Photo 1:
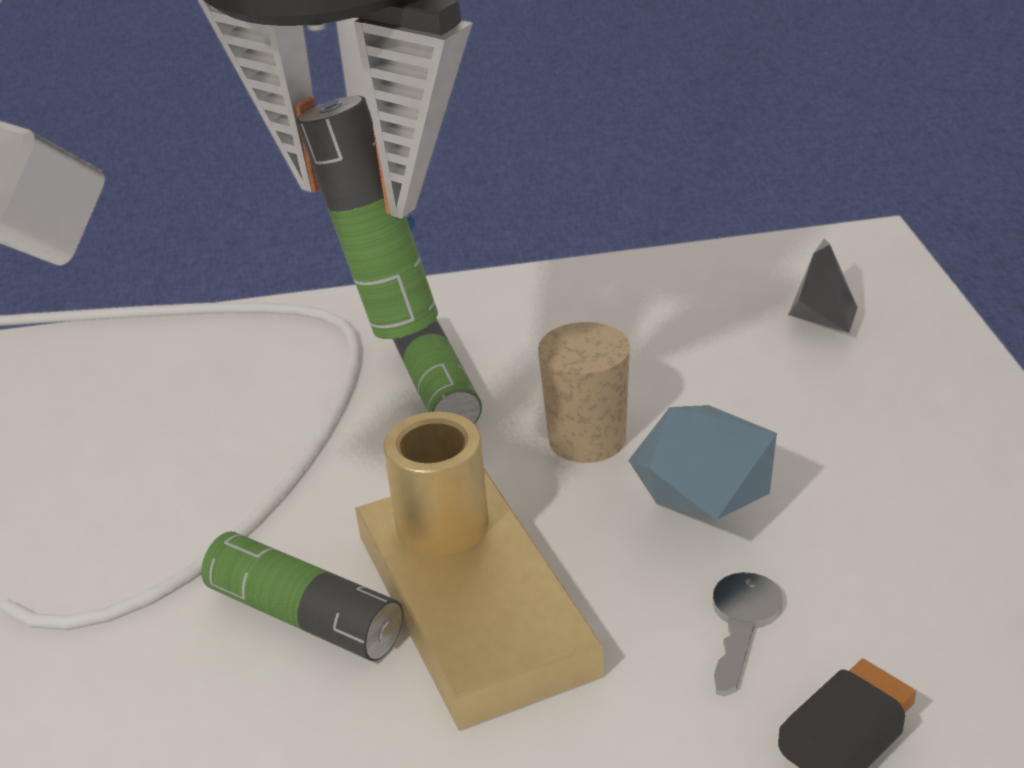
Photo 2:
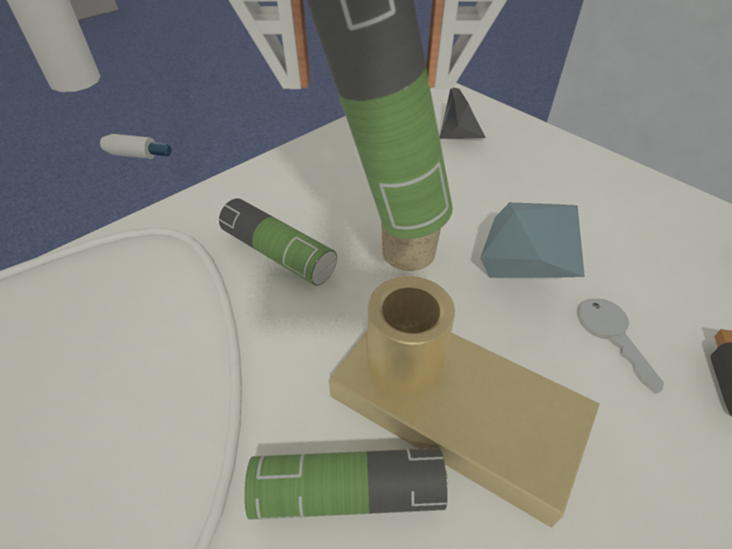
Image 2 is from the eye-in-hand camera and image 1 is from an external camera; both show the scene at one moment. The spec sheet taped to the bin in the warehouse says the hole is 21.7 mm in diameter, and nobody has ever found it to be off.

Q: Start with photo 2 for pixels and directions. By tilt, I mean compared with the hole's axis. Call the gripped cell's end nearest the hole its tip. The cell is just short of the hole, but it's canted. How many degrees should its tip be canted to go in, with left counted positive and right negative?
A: +15°
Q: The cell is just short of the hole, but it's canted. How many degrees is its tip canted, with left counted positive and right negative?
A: -15°
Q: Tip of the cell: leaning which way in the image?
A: Right
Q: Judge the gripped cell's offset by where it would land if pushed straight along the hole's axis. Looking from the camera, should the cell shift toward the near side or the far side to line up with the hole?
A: Far side
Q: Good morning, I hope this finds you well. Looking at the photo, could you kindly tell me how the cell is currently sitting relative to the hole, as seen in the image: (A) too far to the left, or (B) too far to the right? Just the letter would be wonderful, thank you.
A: A
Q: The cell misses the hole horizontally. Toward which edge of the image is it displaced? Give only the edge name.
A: left
